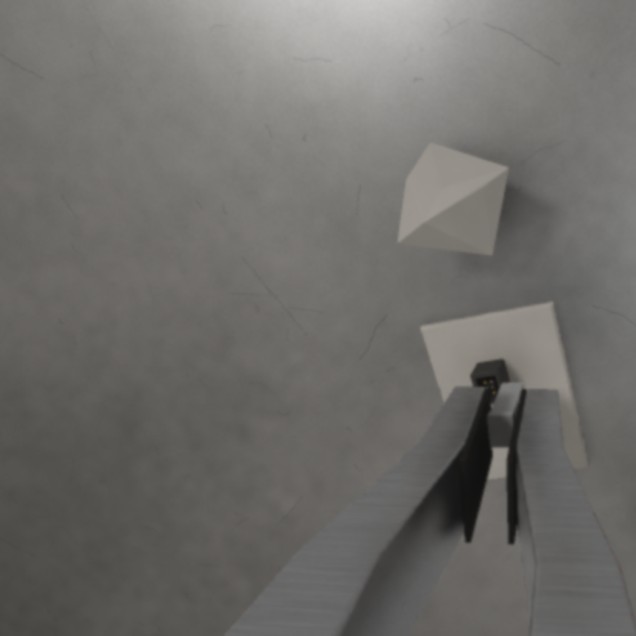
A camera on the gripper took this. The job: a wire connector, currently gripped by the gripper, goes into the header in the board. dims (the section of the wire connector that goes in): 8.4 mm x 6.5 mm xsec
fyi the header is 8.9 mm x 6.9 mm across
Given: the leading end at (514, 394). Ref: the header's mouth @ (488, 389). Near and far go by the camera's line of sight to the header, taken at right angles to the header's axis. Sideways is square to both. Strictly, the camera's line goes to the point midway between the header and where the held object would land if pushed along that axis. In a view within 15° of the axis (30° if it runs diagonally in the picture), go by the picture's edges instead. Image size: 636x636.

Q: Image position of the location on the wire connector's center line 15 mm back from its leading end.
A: (505, 419)
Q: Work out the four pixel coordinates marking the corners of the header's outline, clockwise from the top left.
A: (475, 378), (495, 375), (501, 399), (482, 402)
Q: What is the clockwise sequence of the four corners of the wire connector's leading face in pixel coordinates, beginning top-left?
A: (502, 382), (523, 382), (525, 406), (505, 406)
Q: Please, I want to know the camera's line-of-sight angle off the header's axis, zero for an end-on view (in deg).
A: 29°
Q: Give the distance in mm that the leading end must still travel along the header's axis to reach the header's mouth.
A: 8 mm
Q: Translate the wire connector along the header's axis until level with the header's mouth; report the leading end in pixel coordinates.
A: (518, 383)
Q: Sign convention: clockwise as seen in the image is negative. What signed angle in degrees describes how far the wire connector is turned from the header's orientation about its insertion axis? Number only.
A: -8
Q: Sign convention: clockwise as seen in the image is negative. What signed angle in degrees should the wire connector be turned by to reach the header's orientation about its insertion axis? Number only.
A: 8
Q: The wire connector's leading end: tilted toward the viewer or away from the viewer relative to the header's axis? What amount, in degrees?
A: 0°
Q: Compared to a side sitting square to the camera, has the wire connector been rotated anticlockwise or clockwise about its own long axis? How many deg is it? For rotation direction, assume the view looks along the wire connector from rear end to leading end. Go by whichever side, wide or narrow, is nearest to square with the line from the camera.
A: anticlockwise, 23°
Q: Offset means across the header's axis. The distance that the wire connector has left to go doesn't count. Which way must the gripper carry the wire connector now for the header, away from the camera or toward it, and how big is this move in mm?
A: Away from the camera, 6 mm.
